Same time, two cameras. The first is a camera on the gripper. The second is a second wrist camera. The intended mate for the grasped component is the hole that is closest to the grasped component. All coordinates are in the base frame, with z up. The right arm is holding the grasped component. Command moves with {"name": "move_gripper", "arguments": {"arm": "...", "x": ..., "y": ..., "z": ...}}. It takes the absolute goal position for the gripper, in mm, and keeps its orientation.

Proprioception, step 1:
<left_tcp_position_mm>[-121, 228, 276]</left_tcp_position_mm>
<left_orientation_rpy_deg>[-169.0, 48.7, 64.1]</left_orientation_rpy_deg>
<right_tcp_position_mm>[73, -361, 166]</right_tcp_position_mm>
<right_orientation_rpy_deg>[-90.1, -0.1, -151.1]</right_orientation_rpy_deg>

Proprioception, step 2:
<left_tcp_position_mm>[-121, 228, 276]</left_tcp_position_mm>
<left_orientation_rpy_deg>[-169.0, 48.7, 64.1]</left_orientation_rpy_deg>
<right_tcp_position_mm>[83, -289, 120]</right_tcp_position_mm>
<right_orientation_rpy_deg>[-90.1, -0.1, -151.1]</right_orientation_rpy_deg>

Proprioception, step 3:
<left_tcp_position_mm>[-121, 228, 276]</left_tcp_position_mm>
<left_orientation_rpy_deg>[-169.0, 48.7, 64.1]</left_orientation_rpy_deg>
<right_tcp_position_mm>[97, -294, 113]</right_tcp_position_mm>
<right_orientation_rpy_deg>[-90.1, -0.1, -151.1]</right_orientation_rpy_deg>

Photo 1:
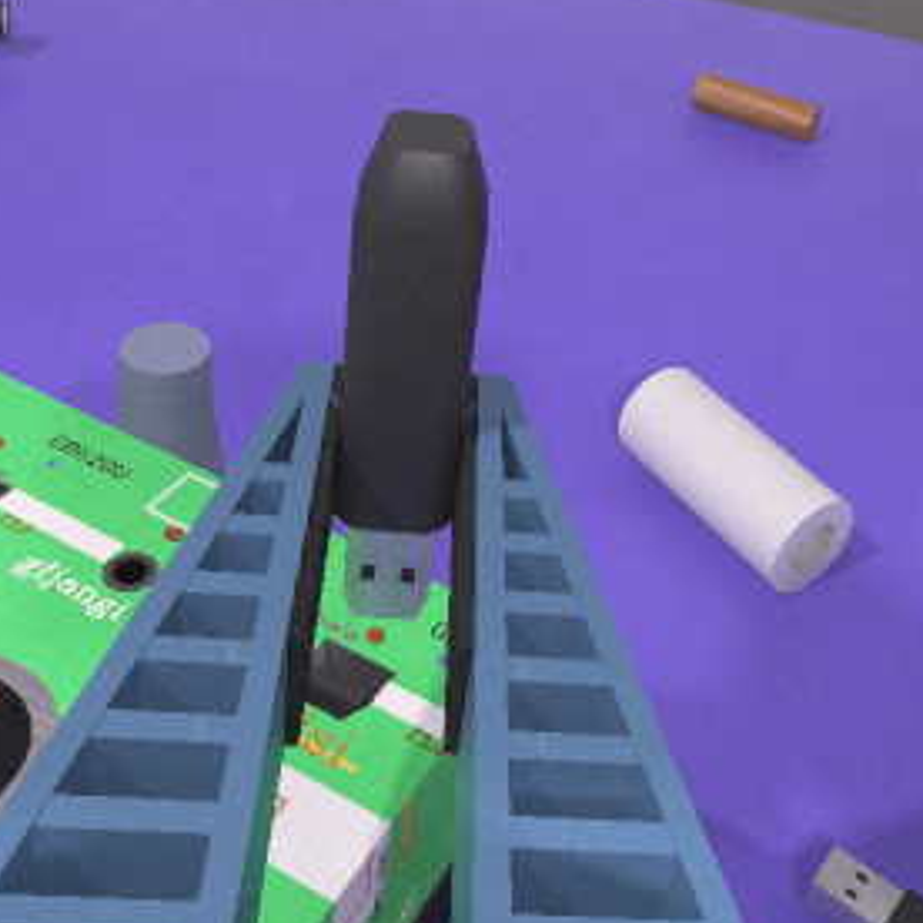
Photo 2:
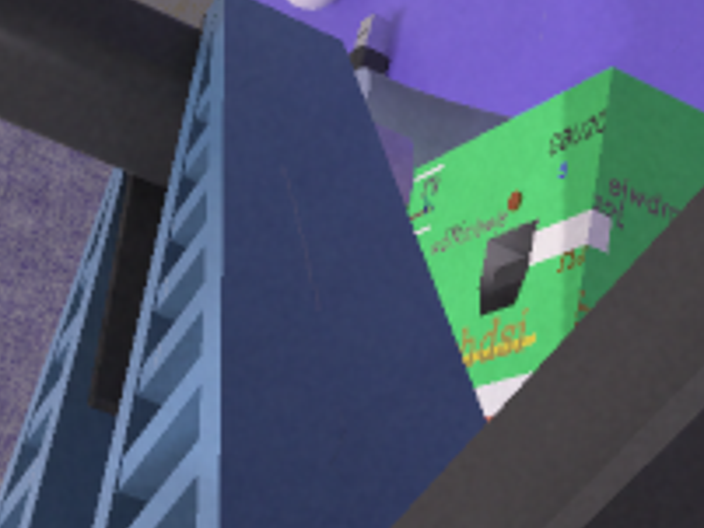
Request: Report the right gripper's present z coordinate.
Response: 113 mm
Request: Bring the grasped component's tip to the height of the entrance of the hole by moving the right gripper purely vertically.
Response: {"name": "move_gripper", "arguments": {"arm": "right", "x": 97, "y": -294, "z": 98}}
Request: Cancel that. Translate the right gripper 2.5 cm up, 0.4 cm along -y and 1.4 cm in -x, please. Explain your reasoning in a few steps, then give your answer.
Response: Now at [97, -294, 113]
Move by [-14, -4, 25]
x: 97 - 14 = 83
y: -294 - 4 = -298
z: 113 + 25 = 138
Final answer: {"name": "move_gripper", "arguments": {"arm": "right", "x": 83, "y": -298, "z": 138}}
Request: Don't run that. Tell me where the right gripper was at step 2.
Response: [83, -289, 120]
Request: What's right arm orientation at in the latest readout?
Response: [-90.1, -0.1, -151.1]
